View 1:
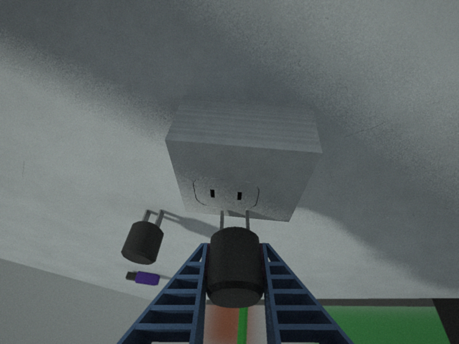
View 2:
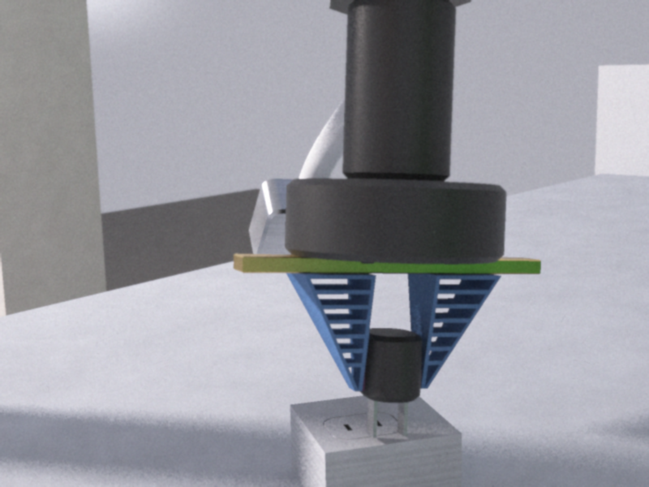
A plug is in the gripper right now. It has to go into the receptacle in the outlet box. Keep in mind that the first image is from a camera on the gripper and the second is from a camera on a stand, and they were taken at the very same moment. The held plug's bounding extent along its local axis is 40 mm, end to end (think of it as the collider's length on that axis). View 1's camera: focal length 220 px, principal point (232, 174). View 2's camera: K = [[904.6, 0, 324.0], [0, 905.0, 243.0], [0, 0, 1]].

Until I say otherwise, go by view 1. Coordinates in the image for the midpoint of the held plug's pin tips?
(234, 213)
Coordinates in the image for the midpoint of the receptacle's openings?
(225, 194)
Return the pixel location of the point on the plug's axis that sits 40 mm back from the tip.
(234, 298)
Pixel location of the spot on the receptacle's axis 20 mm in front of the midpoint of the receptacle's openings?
(220, 235)
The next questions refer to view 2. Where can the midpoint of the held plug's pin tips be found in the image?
(386, 435)
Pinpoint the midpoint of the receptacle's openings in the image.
(362, 425)
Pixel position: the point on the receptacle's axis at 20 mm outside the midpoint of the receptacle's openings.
(362, 377)
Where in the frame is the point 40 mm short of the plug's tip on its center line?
(390, 332)
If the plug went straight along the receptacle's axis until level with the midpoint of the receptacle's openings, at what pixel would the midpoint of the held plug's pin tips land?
(386, 438)
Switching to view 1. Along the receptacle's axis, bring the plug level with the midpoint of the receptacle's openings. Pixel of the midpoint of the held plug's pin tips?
(234, 211)
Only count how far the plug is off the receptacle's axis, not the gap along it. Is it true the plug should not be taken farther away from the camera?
Yes
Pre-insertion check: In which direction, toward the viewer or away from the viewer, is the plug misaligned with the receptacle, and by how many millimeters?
Away from the viewer, 15 mm
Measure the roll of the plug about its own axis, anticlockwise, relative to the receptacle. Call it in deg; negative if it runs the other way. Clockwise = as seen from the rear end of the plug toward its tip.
2
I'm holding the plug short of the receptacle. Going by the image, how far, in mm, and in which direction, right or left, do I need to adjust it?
5 mm, left
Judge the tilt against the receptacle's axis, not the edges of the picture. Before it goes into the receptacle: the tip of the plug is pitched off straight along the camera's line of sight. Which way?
Away from the lens
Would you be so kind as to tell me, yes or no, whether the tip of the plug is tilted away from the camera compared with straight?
Yes
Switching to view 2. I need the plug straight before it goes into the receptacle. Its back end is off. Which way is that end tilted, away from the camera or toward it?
Away from the camera.
